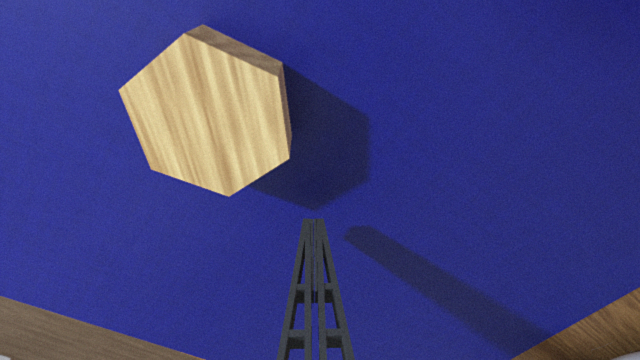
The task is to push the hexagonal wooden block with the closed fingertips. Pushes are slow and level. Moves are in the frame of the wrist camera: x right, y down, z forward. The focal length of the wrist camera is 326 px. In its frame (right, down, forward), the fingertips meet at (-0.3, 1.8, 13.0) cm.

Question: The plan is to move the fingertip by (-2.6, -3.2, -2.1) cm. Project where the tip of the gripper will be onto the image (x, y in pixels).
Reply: (234, 138)

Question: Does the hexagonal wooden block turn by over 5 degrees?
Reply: No

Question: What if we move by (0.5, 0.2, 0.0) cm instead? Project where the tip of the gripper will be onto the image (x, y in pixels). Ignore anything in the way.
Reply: (325, 231)

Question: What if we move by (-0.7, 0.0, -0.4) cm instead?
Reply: (294, 227)

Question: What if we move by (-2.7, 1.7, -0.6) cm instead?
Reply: (243, 273)

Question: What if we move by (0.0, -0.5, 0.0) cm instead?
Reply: (312, 212)
